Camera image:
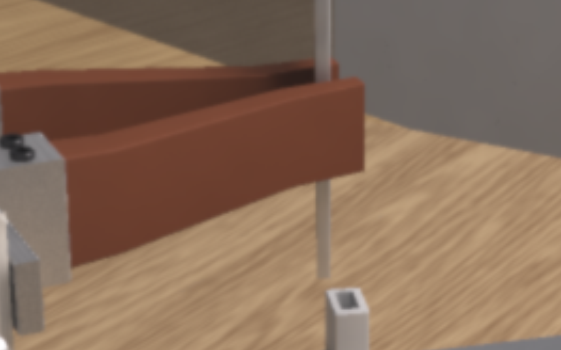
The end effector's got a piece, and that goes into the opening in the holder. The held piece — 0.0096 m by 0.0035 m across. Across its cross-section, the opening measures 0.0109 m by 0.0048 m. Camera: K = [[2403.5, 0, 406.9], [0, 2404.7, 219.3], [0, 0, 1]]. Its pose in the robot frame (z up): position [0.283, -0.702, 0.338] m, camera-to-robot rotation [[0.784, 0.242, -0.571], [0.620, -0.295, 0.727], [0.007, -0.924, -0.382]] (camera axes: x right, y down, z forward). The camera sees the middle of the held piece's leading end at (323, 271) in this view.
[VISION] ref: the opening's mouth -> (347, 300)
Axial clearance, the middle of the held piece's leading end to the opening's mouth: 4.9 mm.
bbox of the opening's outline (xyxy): [334, 290, 360, 309]
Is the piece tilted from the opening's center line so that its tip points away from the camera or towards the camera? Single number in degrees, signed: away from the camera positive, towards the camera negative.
-2
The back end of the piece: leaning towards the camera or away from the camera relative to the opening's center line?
away
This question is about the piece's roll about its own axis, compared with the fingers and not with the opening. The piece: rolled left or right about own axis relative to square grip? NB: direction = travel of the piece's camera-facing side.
left
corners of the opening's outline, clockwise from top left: (334, 292), (352, 290), (360, 308), (341, 309)
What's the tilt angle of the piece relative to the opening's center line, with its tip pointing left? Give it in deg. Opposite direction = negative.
0
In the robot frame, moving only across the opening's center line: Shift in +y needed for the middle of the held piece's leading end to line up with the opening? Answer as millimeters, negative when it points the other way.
-1.6
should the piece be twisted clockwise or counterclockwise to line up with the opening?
counterclockwise
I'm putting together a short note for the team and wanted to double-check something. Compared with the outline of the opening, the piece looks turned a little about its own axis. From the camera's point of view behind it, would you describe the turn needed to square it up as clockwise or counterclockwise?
Counterclockwise
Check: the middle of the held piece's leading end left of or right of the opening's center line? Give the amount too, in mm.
5.9 mm left
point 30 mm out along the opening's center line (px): (346, 190)
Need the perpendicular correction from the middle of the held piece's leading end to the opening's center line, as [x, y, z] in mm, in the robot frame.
[9.1, -1.6, 0.0]
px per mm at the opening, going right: 3.9
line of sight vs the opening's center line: 66 deg
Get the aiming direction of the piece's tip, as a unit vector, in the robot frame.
[0.02, -0.03, -1.00]
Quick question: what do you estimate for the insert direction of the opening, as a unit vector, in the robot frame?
[0.00, 0.00, -1.00]
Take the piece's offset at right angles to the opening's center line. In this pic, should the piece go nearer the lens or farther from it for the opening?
Nearer
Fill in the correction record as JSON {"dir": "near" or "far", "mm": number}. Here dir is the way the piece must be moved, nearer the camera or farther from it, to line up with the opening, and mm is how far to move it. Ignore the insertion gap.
{"dir": "near", "mm": 7.0}
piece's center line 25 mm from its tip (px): (323, 179)
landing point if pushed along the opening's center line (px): (323, 288)
